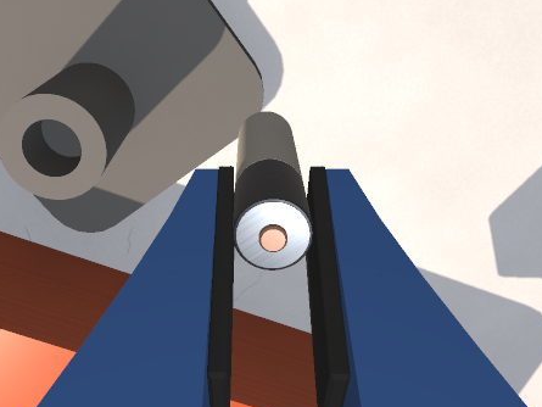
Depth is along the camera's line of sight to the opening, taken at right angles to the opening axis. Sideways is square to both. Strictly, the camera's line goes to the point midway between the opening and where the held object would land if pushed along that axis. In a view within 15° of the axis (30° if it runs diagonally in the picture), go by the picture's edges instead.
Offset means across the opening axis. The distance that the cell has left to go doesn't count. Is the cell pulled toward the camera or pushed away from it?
pulled

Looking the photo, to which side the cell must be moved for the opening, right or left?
Left

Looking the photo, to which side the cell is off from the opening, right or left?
Right

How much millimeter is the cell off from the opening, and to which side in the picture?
36.7 mm to the right
